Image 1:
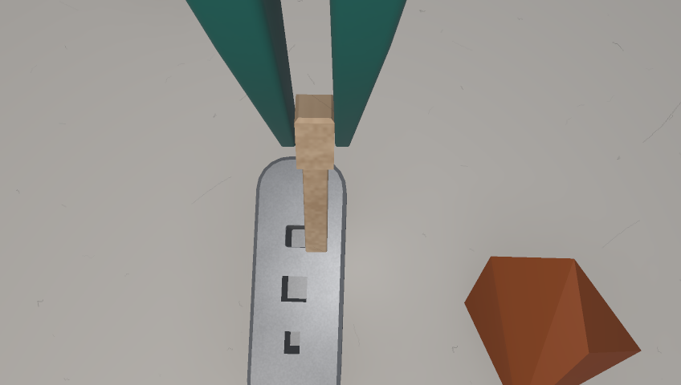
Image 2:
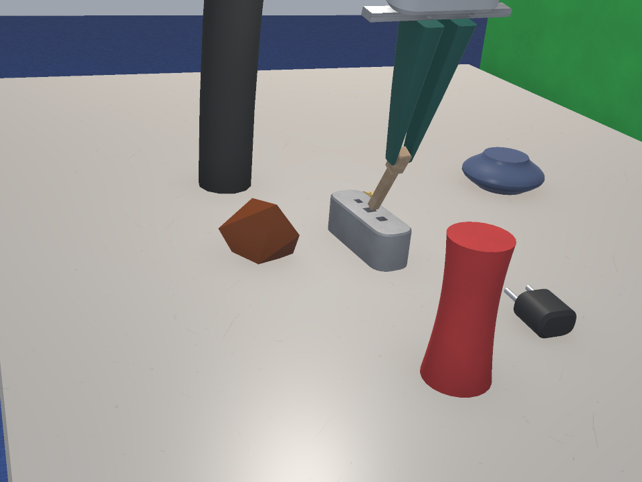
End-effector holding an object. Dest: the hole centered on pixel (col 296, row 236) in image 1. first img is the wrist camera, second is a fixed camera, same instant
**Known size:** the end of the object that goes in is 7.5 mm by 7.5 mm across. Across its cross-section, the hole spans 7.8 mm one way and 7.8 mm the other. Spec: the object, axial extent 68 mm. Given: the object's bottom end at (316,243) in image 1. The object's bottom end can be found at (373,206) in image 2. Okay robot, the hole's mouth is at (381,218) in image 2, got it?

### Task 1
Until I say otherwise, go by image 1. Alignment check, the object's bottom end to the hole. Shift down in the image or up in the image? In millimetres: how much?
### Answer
Up, 3.1 mm
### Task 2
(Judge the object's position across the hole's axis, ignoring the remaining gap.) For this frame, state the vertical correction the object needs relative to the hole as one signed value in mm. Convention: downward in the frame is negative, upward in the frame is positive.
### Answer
+3.1 mm
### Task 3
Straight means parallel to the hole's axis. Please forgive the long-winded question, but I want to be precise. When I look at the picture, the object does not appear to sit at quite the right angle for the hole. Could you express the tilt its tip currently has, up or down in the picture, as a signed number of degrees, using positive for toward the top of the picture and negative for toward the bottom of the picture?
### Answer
-30°
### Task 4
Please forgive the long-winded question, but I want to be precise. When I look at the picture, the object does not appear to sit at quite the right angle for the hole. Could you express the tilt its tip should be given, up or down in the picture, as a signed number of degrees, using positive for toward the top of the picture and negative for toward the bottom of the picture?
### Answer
+30°
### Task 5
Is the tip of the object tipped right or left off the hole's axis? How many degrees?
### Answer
Left, 2 degrees
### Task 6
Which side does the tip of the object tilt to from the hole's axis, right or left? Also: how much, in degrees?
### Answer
Left, 2 degrees
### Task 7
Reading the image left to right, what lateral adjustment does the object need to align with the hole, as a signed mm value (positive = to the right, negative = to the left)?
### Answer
-7.9 mm
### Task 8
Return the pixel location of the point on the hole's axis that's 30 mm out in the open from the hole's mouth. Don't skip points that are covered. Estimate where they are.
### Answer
(288,231)
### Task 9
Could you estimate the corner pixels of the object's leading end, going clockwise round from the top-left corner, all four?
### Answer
(307,235), (326,235), (325,251), (306,251)
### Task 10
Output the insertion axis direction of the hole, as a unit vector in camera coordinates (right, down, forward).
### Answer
[0.01, 0.11, 0.99]
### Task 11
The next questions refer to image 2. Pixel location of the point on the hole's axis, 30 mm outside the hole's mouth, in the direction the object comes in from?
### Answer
(385,184)
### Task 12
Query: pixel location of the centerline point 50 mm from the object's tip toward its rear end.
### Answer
(394,167)
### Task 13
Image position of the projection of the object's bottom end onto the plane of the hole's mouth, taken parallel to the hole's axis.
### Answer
(371,218)
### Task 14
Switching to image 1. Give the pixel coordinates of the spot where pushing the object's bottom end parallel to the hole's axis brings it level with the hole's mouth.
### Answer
(318,244)
